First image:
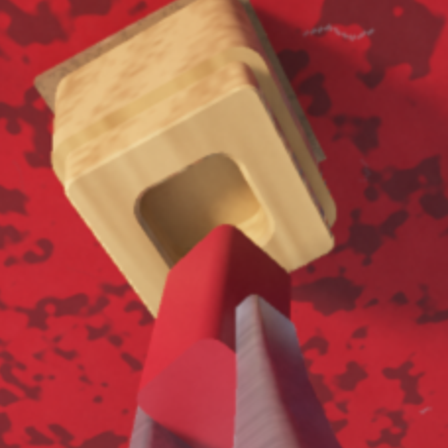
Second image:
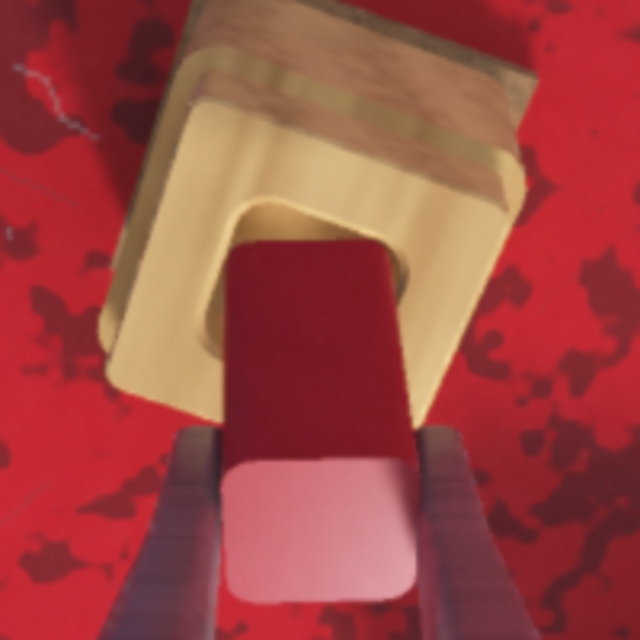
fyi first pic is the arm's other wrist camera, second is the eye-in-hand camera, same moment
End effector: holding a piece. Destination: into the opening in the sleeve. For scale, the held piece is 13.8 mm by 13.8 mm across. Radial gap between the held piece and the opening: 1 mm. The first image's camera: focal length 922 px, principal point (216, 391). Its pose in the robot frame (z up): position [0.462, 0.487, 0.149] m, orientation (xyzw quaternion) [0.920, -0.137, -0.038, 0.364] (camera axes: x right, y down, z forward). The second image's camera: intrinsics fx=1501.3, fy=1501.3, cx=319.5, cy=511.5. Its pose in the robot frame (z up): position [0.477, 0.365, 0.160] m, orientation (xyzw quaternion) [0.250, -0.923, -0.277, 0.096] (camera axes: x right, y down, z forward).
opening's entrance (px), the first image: (205, 218)
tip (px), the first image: (228, 281)
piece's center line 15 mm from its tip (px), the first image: (220, 341)
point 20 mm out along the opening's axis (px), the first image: (220, 297)
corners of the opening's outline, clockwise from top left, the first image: (130, 202), (228, 149), (276, 234), (183, 281)
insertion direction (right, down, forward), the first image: [-0.11, -0.65, 0.75]
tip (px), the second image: (307, 309)
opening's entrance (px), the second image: (300, 300)
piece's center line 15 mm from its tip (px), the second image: (314, 422)
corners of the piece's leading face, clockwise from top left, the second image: (222, 241), (392, 238), (386, 373), (229, 376)
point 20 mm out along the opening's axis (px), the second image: (287, 402)
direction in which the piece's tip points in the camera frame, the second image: [-0.04, -0.68, 0.73]
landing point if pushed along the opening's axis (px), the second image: (313, 258)
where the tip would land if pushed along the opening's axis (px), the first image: (220, 239)
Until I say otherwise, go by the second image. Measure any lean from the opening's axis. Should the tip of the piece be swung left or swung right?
It should be swung right.
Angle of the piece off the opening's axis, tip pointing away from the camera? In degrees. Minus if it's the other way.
-10
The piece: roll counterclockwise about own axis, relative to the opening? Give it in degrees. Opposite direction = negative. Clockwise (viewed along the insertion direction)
20
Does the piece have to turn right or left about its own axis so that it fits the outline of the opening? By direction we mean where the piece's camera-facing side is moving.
right
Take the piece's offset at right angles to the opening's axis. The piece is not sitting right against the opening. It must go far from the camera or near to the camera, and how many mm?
Far from the camera, by 4.2 mm.
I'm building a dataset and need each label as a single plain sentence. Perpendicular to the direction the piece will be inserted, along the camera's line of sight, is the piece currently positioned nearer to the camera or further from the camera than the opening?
It is positioned nearer to the camera.
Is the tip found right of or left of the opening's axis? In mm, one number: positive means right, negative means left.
0.7
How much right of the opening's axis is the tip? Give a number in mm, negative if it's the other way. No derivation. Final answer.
0.7
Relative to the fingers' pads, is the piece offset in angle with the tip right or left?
left
